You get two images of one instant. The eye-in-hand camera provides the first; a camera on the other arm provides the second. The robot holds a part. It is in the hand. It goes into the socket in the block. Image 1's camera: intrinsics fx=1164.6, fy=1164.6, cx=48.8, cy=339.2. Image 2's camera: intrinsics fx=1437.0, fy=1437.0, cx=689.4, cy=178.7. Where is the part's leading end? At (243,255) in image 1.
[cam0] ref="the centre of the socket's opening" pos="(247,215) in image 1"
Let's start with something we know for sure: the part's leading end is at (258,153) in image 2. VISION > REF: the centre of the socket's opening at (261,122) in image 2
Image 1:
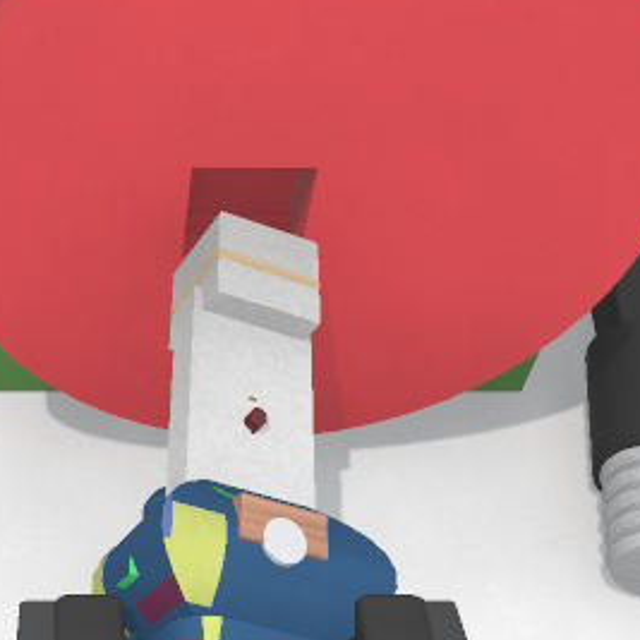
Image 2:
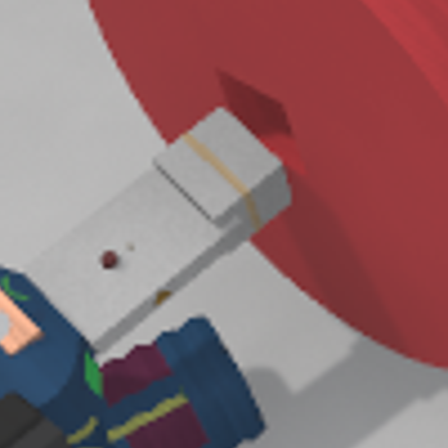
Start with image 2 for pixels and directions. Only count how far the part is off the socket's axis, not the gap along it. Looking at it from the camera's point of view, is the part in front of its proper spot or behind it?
behind

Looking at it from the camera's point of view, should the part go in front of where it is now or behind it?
front

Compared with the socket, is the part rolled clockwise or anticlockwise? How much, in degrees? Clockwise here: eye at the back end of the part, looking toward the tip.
Clockwise, 20°

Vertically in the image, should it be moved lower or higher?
Higher

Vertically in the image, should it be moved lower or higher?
Higher

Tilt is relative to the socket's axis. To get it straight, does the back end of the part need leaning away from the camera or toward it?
Toward the camera

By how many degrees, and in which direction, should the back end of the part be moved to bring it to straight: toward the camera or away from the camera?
10°, toward the camera
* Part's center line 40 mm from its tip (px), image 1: (239,565)
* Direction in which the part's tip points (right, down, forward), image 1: [0.11, -0.81, 0.57]
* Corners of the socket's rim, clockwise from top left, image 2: (213,66), (282,103), (308,178), (241,139)
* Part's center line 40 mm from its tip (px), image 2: (20,345)
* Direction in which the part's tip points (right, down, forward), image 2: [0.66, -0.63, 0.39]
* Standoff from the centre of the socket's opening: 2 mm
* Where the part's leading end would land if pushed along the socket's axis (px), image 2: (269,145)
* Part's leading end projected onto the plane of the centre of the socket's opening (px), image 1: (242,244)
